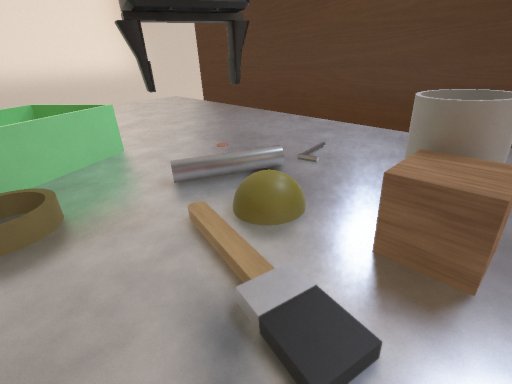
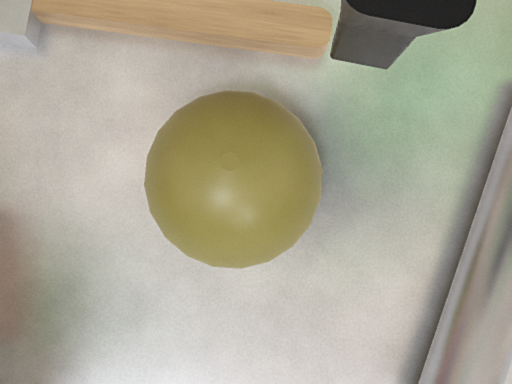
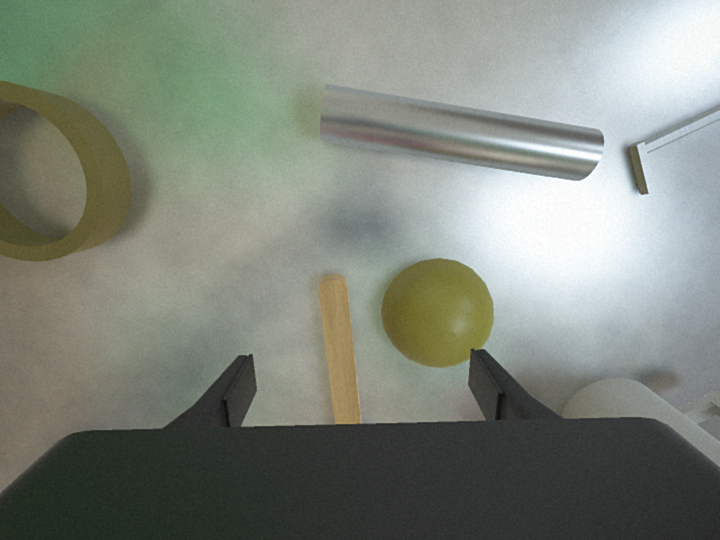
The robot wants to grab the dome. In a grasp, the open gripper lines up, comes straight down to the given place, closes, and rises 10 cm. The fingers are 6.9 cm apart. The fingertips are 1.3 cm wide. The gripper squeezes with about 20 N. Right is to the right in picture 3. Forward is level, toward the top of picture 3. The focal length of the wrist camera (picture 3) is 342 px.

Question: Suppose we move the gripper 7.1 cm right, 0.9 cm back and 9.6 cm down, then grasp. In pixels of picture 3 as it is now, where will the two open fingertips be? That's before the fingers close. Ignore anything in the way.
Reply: (420, 294) and (535, 291)

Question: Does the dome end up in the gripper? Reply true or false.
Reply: false
